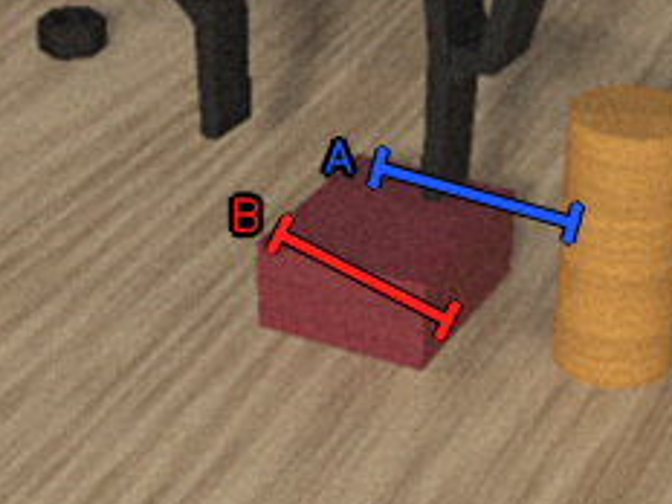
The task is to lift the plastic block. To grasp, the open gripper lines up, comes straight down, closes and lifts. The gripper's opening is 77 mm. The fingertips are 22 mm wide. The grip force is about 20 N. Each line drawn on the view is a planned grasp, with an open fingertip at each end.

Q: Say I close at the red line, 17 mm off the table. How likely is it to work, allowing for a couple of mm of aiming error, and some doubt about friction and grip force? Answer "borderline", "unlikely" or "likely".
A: likely
